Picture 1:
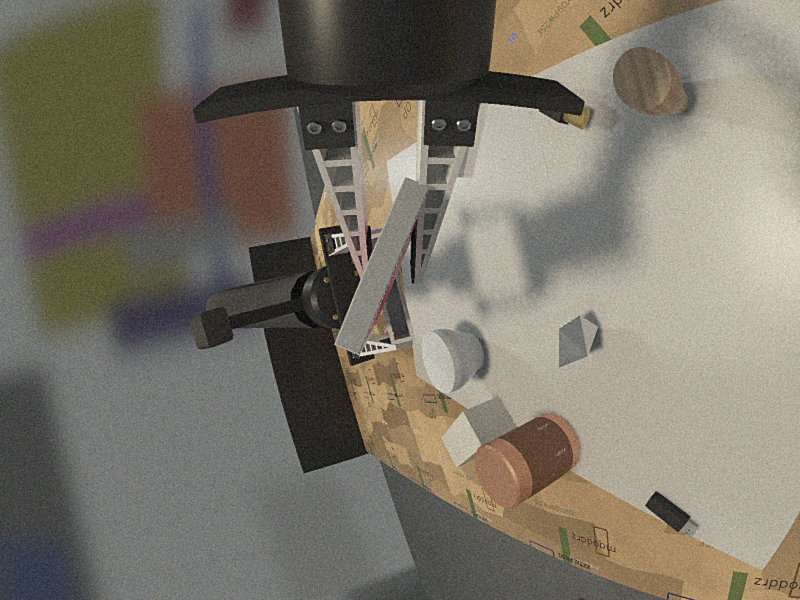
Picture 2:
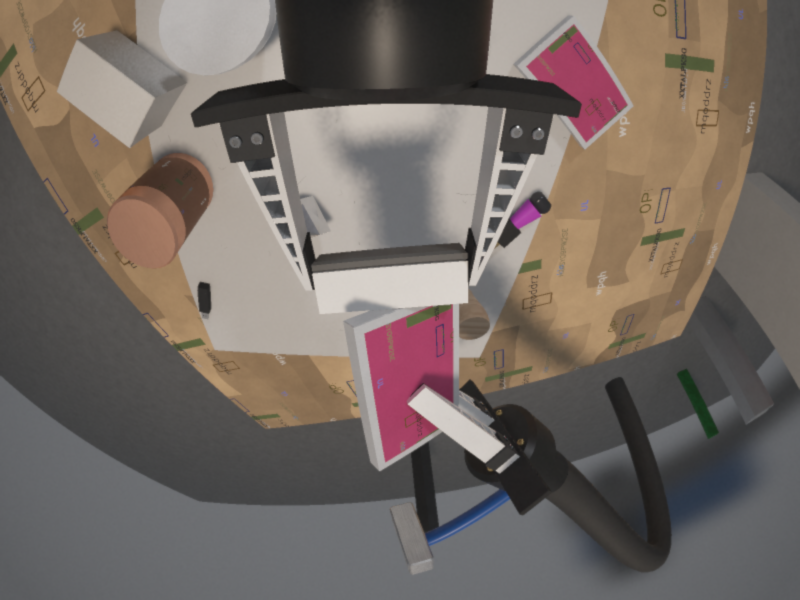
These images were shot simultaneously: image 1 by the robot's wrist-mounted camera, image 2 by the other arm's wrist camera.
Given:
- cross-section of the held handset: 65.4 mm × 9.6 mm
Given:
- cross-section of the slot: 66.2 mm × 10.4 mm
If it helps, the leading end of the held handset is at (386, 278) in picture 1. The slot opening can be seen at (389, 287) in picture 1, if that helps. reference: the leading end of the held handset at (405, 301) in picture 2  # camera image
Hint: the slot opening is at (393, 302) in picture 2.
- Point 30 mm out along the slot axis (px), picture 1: (388, 286)
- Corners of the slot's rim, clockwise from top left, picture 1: (368, 239), (384, 235), (410, 336), (394, 340)
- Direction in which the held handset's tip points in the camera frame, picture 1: [-0.02, -0.01, 1.00]
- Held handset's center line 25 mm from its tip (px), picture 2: (409, 345)
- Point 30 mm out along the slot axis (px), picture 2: (398, 353)
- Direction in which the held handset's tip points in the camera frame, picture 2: [-0.08, -0.92, -0.39]
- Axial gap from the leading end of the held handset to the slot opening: 0.1 mm
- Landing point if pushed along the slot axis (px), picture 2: (405, 301)
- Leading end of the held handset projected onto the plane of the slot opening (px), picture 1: (386, 278)
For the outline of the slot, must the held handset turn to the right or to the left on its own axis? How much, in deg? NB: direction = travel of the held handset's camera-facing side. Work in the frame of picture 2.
37 degrees left
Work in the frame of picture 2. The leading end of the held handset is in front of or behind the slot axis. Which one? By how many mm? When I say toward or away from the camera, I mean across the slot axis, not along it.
0.4 mm in front
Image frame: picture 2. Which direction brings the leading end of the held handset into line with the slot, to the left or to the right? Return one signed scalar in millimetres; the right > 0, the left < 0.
-6.0
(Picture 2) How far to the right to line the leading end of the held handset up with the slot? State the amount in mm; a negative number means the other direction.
-6.0
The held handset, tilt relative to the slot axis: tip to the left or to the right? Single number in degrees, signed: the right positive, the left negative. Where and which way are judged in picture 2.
0
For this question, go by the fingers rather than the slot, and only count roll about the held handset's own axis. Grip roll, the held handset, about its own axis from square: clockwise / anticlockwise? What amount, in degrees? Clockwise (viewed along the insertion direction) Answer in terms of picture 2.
24 degrees clockwise
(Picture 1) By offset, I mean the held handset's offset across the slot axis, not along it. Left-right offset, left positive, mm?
1.7 mm
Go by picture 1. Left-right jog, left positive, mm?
-1.7 mm
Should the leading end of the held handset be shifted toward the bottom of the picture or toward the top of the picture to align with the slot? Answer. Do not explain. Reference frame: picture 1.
Down
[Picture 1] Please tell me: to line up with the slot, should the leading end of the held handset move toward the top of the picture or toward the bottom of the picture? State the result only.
Down
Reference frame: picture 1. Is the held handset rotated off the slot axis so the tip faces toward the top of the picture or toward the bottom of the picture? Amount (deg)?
0 degrees
